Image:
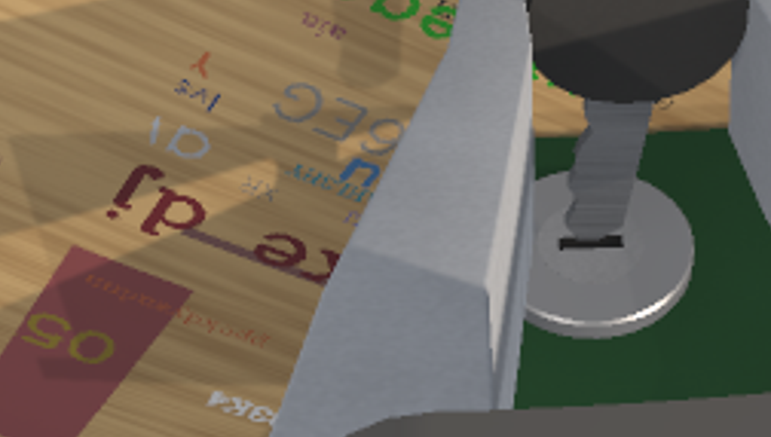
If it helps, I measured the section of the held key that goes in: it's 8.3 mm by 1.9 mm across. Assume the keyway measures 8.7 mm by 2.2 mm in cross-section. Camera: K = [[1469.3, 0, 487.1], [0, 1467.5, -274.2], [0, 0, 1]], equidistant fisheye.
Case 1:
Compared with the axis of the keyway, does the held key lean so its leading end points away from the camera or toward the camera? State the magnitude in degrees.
1 degree away
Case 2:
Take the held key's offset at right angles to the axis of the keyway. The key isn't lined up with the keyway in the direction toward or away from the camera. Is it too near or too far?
Too near
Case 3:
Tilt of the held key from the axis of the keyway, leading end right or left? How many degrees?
6 degrees left
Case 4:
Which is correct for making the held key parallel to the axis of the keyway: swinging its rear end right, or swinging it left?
left
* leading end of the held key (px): (587, 234)
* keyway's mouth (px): (590, 242)
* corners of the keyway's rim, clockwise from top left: (558, 237), (622, 234), (623, 247), (559, 250)
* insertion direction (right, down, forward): [0.01, 0.86, 0.51]
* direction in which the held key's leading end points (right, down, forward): [-0.09, 0.85, 0.53]
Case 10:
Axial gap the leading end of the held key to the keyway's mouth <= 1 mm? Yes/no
no
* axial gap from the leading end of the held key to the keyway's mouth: 5 mm
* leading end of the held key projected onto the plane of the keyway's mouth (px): (585, 257)
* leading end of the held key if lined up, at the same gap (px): (592, 219)
